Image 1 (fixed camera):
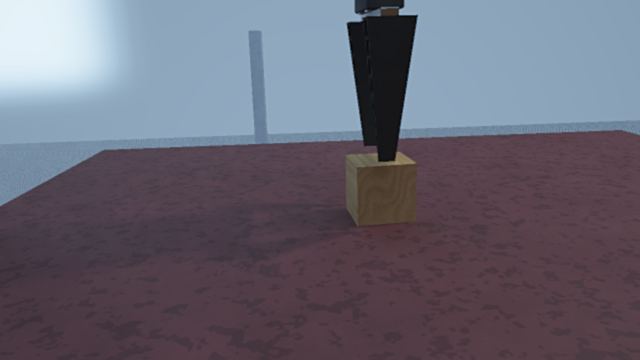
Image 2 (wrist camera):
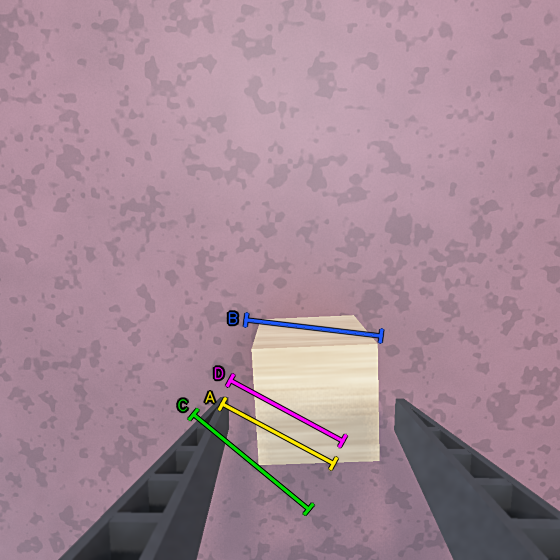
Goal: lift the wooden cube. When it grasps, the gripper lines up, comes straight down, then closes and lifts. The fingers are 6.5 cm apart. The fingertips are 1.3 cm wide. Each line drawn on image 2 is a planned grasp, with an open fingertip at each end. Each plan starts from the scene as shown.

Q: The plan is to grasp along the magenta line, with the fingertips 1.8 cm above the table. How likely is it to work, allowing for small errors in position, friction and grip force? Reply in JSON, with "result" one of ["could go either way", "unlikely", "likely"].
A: {"result": "unlikely"}

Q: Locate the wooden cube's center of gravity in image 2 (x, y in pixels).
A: [312, 380]

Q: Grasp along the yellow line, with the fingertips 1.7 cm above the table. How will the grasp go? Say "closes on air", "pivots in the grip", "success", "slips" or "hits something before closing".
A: slips

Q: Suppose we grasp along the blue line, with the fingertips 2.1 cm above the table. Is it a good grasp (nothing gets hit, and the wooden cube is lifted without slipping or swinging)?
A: Yes.
